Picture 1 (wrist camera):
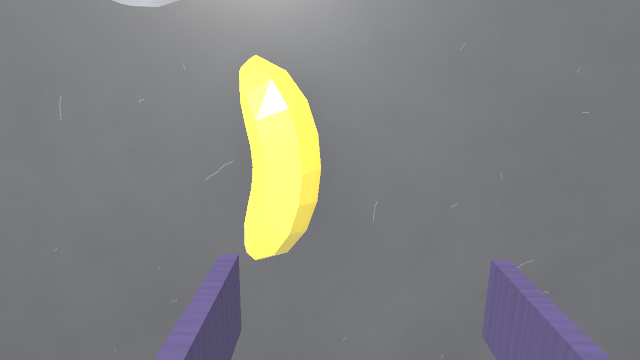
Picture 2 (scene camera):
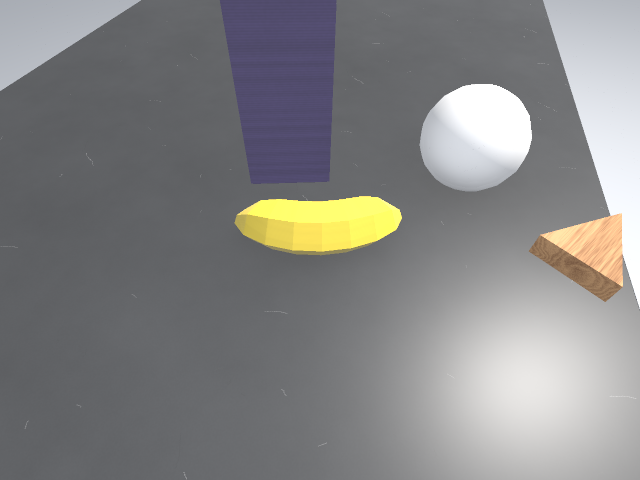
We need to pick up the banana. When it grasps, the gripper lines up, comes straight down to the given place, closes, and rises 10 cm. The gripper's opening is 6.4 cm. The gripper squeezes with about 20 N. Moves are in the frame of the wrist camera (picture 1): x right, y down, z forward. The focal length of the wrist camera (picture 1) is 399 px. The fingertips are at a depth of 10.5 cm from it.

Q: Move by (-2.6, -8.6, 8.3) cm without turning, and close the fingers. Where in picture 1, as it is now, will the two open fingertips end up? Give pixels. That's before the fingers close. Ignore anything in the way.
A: (220, 61) and (355, 63)

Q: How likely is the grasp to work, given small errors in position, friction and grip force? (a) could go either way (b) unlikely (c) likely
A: a
